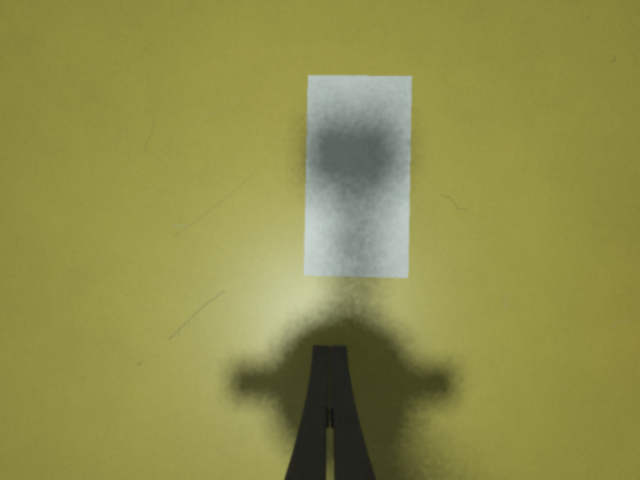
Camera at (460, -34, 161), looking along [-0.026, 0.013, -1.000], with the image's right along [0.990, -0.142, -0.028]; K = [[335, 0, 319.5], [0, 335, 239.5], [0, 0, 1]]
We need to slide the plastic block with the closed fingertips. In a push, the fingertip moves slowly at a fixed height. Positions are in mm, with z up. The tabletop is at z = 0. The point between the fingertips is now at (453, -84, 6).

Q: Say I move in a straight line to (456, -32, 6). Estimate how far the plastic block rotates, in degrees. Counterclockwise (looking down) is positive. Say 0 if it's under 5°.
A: -7

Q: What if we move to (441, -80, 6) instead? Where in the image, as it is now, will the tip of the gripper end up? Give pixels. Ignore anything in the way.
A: (301, 347)

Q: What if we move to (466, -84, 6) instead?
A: (356, 348)

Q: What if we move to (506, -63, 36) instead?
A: (462, 302)
